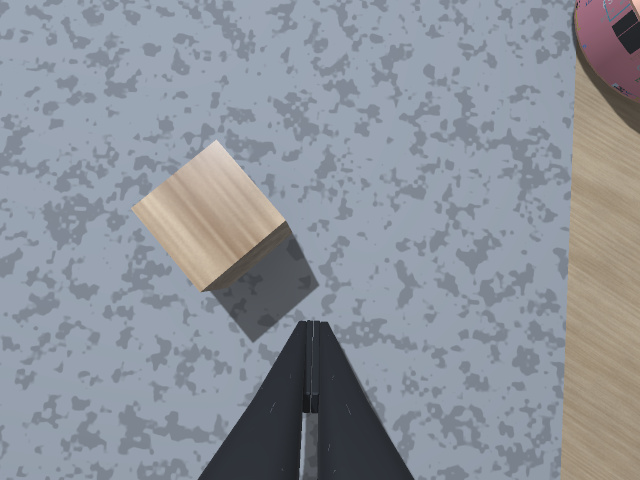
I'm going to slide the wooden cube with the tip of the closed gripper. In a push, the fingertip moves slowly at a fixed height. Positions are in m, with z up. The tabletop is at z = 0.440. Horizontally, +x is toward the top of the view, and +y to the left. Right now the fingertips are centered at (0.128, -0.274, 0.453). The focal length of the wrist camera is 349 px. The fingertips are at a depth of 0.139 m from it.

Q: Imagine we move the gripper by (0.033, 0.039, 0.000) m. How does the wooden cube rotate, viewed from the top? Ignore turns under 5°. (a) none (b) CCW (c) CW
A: c
